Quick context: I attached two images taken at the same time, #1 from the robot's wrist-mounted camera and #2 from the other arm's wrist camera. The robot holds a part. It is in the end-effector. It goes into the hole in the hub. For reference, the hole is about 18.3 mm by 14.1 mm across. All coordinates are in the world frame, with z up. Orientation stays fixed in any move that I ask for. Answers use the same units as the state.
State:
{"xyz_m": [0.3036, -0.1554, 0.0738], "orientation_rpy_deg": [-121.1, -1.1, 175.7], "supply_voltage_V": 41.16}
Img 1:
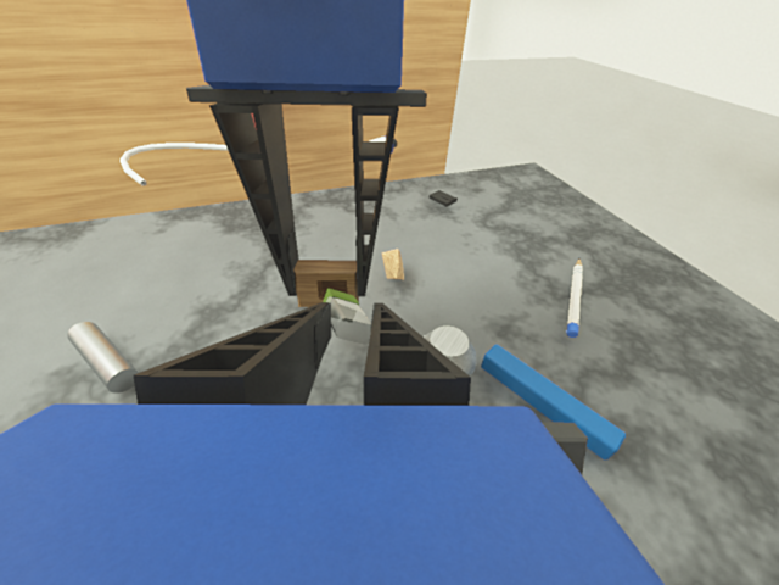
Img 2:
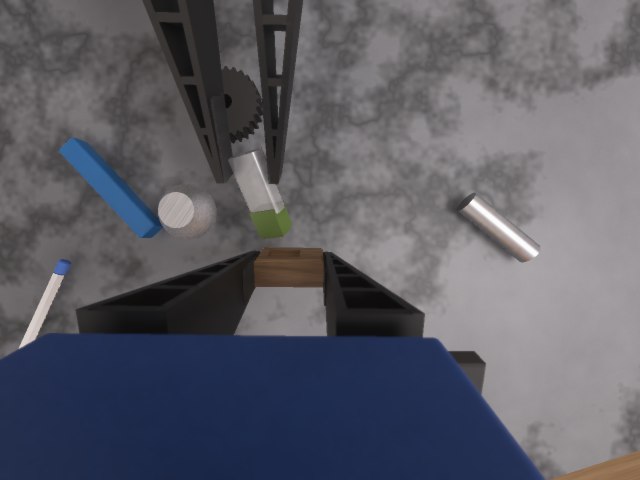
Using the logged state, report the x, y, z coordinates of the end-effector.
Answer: [0.3036, -0.1554, 0.0738]
